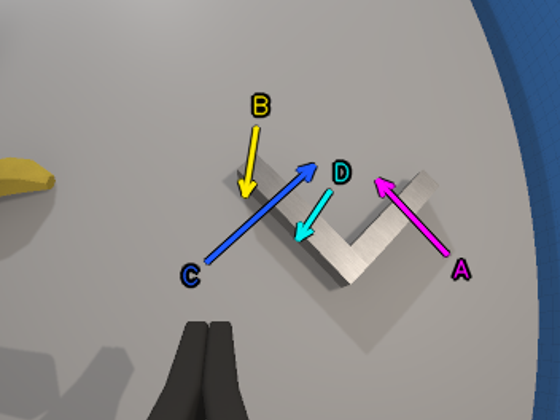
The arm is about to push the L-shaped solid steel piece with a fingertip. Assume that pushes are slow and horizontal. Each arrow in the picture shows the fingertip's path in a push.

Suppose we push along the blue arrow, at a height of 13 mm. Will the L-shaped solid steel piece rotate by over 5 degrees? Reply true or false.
true
